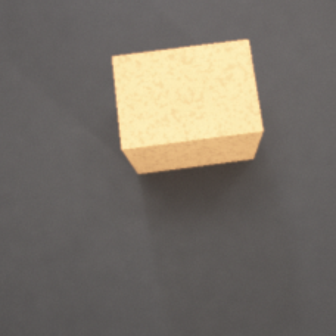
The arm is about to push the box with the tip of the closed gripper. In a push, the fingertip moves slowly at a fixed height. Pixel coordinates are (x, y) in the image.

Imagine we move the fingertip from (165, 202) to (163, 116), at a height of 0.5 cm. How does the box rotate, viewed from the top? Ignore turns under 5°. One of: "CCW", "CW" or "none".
CW
